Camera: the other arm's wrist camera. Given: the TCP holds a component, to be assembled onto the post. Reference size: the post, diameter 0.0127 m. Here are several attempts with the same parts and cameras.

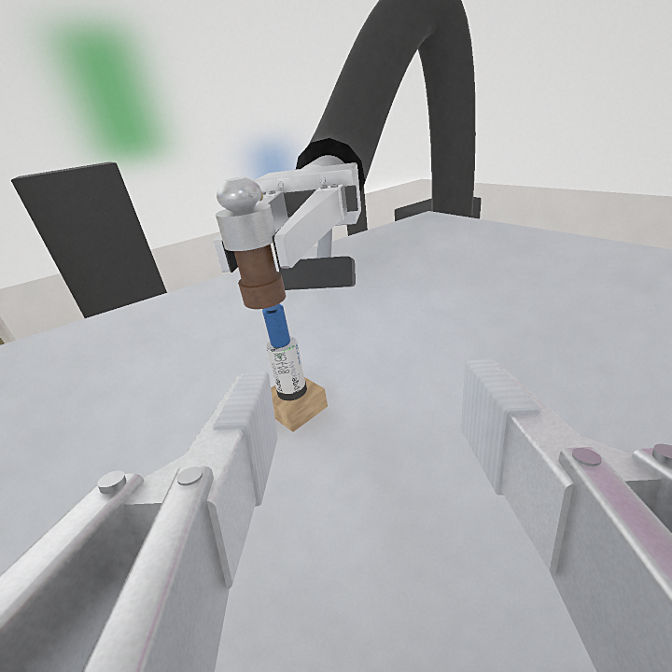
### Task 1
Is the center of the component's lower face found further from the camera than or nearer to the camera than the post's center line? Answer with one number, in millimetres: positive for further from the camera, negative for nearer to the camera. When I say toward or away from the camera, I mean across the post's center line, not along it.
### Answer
-7.7

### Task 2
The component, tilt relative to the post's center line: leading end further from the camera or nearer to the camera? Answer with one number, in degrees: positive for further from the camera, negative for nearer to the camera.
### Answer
0
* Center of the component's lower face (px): (265, 299)
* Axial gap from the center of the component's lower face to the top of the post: 8.7 mm

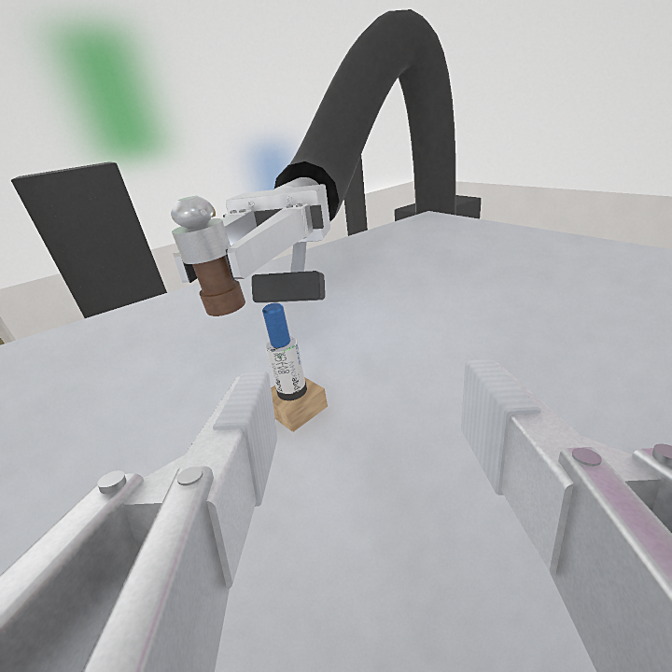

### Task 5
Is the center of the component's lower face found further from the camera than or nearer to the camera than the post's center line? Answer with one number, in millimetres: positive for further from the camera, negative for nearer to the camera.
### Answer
12.8

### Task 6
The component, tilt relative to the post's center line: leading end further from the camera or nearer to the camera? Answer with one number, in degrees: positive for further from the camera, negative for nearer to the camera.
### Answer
-1
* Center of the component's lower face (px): (226, 307)
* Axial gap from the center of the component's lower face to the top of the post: 1.4 mm

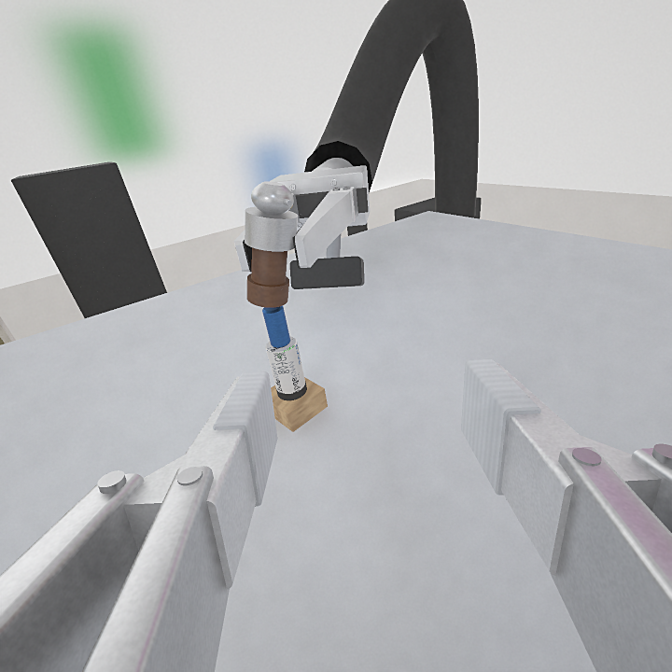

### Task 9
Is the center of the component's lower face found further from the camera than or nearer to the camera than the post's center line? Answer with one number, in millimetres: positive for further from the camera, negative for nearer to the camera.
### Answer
0.5
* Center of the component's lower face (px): (267, 299)
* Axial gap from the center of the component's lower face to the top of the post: 5.3 mm
